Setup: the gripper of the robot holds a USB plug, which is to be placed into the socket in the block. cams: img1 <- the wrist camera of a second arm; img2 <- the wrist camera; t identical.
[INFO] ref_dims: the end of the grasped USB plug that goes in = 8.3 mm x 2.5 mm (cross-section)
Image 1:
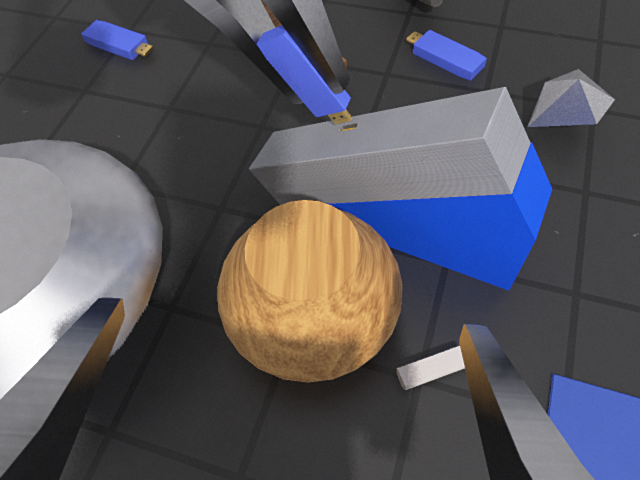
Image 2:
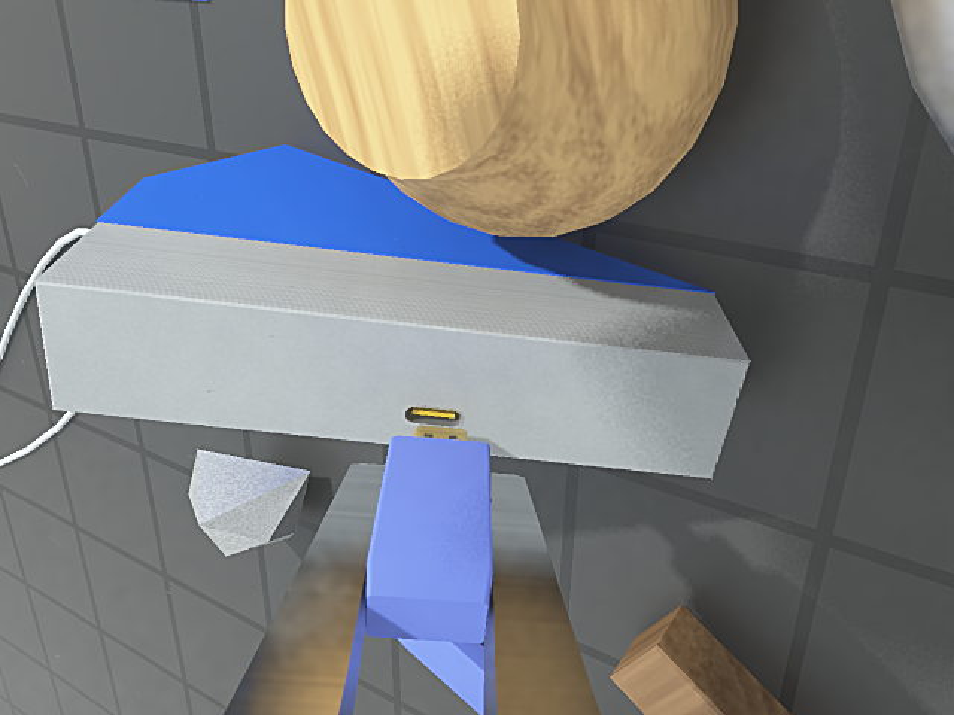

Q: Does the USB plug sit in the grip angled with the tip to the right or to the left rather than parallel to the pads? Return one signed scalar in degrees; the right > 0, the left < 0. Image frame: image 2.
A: 0
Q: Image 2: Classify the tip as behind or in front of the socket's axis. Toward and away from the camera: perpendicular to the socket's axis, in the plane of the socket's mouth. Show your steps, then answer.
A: Image 2: tip at (441, 433), socket at (433, 416)
Image 1: tip at (343, 120), socket at (348, 127)
Let g be the gap along the axis, d the offset away from image 2's camera, and s the offset to the right in image 2
s ≈ 1.4 mm
In image 2 it looks 2.5 mm out along the axis: 0.55 g + 0.83 d - 0.01 s = 2.5
In image 1 it looks 2.9 mm out along the axis: 0.89 g + 0.33 d + 0.32 s = 2.9
Solving: g = 2.2 mm, d = 1.6 mm
Answer: Behind
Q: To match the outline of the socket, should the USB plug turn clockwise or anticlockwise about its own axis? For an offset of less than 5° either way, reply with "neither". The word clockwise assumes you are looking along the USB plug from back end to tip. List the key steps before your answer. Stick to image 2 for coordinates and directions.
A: Across its tip, its midline runs from (414, 431) to (467, 435)
Matched to the socket, that would run from (414, 430) to (467, 436)
So it's rolled about 2° anticlockwise
Answer: neither
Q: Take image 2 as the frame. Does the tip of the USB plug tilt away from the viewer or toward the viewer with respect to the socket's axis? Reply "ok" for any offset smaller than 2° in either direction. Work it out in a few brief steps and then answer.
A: Tip at (441, 433)
30 mm back along its center line: (431, 551)
If it were straight, that would be at (430, 570)
The difference has a component of 17.8 px toward the viewer
At about 6.04 px/mm, that's 17.8 / 6.04 = 2.9 mm
Its back end leans asin(2.9 / 30) = 6° that way, so its tip points away from the viewer
Answer: Away
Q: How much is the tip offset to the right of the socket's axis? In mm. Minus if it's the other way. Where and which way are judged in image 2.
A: 1.4
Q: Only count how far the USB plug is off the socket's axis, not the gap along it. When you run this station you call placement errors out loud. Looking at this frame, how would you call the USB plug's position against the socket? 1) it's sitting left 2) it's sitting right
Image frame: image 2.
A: 2
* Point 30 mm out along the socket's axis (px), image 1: (303, 62)
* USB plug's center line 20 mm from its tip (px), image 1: (312, 82)
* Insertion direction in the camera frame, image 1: [0.54, 0.62, 0.57]
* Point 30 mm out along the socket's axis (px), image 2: (421, 548)
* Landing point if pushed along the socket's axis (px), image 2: (441, 425)
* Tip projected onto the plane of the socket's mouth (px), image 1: (346, 125)
